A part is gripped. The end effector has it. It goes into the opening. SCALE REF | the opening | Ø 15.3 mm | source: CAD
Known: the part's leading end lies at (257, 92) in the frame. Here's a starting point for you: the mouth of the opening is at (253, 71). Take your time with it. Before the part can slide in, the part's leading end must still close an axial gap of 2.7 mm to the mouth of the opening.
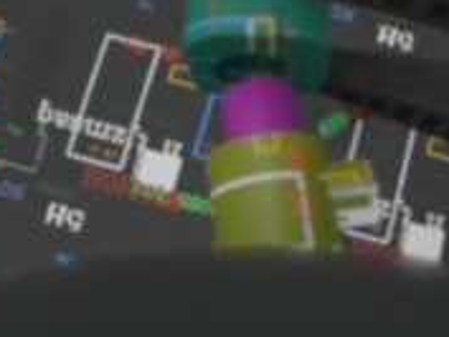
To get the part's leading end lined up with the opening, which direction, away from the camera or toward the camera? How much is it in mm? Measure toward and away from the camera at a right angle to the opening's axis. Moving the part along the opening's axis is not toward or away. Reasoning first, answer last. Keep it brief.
Tip at (257, 92), opening at (253, 71)
Gap along the axis ≈ 2.7 mm
Pushed straight in, it lands at (257, 79)
Its miss has a component of 7.7 px away from the camera
Scale that way ≈ 2.12 px/mm
Offset = 7.7 / 2.12 = 3.6 mm
=> Toward, 3.6 mm

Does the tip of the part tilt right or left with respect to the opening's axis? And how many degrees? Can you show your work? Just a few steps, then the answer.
Tip at (257, 92)
20 mm back along its center line: (272, 196)
If it were straight, that would be at (256, 197)
The difference has a component of 15.5 px right
At about 5.65 px/mm, that's 15.5 / 5.65 = 2.7 mm
Its tail end leans asin(2.7 / 20) = 8° that way, so its tip points left
=> Left, 8°

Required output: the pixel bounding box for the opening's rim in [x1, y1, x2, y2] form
[211, 53, 295, 87]

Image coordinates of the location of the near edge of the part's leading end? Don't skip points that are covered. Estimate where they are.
(257, 79)

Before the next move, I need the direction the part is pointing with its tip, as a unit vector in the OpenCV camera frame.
[-0.14, -0.96, 0.23]
